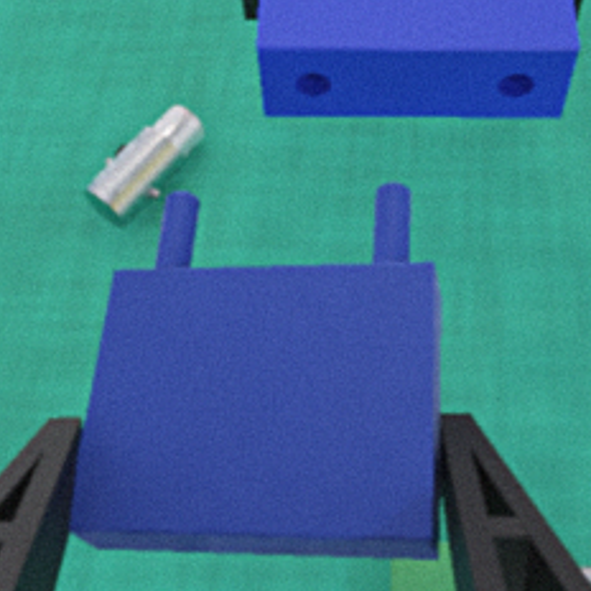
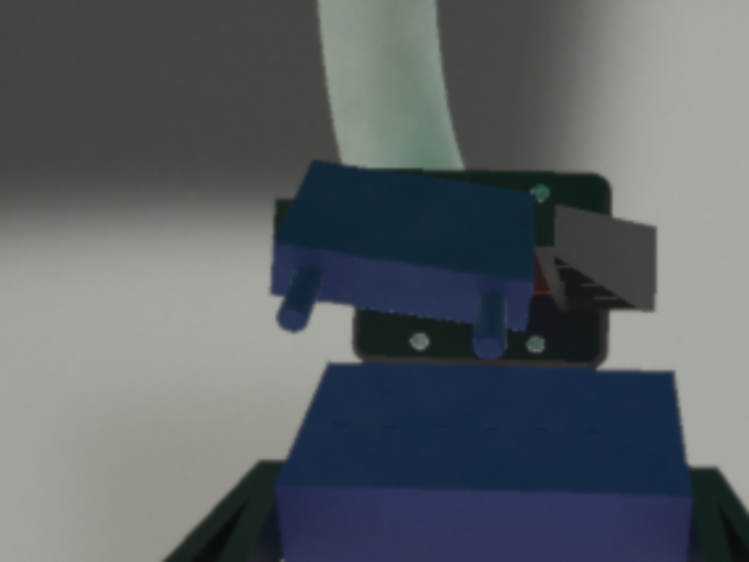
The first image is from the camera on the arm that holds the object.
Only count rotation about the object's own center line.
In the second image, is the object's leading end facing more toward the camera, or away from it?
Toward
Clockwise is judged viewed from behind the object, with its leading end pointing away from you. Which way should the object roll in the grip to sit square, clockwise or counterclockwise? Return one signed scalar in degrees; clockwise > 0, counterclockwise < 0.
+10.3
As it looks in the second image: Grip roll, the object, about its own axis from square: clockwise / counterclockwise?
Clockwise
